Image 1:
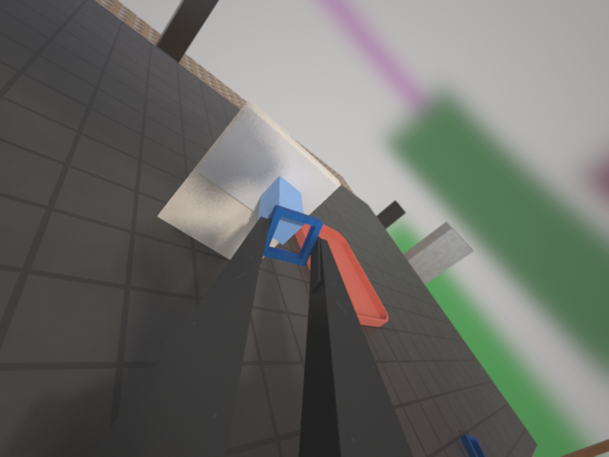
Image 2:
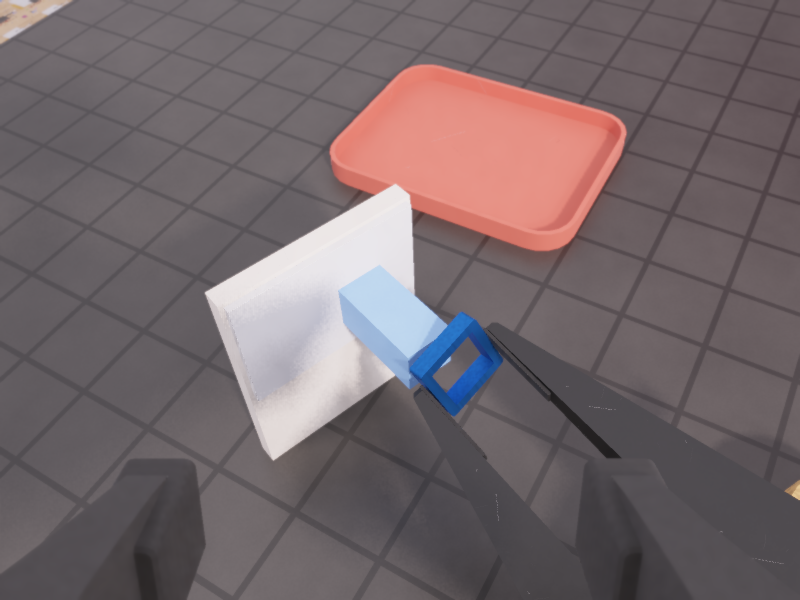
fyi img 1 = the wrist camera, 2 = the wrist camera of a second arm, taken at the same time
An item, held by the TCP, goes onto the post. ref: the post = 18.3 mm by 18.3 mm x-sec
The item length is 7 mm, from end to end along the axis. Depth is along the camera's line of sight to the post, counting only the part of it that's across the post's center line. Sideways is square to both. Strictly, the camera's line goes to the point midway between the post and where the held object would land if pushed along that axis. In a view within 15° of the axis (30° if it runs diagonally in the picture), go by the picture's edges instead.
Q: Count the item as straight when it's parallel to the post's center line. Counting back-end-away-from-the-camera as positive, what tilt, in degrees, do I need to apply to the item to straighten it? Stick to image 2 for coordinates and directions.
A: 14.8 degrees
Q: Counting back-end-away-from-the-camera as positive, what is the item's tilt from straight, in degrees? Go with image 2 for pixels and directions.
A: -14.8 degrees
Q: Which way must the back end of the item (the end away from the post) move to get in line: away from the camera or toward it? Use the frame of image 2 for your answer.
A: Away from the camera
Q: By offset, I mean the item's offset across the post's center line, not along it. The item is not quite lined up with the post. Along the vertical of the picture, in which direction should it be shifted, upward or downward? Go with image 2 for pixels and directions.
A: Downward
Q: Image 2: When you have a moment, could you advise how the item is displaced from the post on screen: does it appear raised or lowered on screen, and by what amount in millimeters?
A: Raised, 5 mm
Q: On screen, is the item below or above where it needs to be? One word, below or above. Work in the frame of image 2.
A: above
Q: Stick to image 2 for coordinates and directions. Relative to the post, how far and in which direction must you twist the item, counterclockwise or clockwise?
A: Twist it 19.0° clockwise.
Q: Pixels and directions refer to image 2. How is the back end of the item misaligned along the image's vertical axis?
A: Tilted up
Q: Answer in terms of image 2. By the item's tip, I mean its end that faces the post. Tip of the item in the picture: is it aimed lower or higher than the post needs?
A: lower
